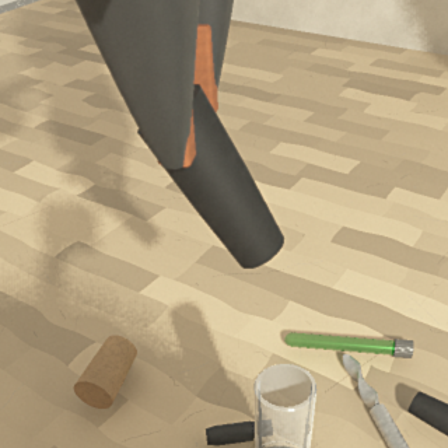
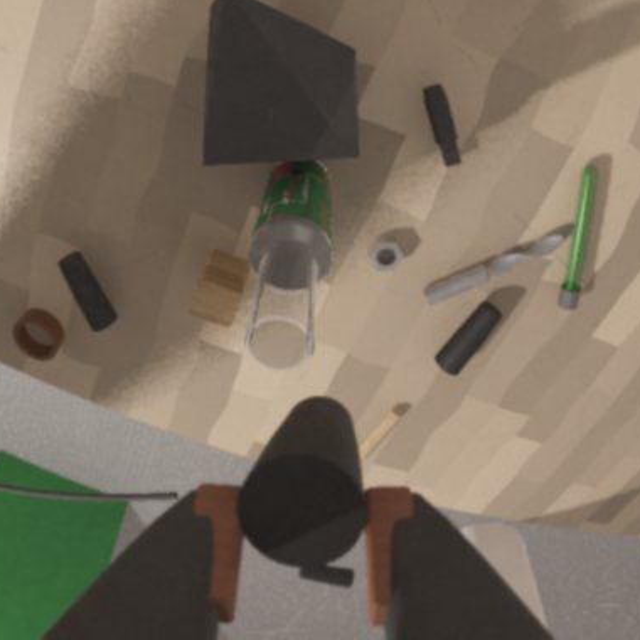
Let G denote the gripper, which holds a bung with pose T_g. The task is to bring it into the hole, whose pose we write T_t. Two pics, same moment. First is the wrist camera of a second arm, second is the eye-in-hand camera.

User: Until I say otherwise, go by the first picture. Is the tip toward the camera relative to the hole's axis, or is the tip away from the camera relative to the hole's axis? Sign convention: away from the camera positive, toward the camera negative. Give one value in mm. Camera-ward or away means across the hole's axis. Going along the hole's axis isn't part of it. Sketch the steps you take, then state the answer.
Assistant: The first picture: tip at (261, 250), hole at (285, 385)
The second picture: tip at (319, 428), hole at (279, 345)
Let g be the gap along the axis, d the offset away from the first picture's camera, and s the offset to the right in the first picture
s ≈ -7.9 mm
In the first picture it looks 37.8 mm out along the axis: 0.65 g + 0.76 d + 0.03 s = 37.8
In the second picture it looks 10.5 mm across the axis (right is positive): 0.96 d + 0.27 s = 10.5
Solving: g = 43.1 mm, d = 13.2 mm
Final answer: 13.2
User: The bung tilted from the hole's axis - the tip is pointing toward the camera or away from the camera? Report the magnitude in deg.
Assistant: toward, 1°
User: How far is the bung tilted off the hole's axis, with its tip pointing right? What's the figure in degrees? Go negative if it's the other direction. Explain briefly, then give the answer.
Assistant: Tip at (261, 250)
30 mm back along its center line: (202, 160)
If it were straight, that would be at (261, 145)
The difference has a component of 59.7 px left
At about 4.09 px/mm, that's 59.7 / 4.09 = 14.6 mm
Its back end leans asin(14.6 / 30) = 29° that way, so its tip points right
Final answer: 29
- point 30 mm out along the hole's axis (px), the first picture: (288, 316)
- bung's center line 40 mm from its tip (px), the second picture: (303, 502)
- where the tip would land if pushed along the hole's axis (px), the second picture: (321, 317)
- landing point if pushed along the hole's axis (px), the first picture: (261, 356)
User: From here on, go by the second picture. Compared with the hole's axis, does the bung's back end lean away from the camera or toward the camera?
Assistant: toward
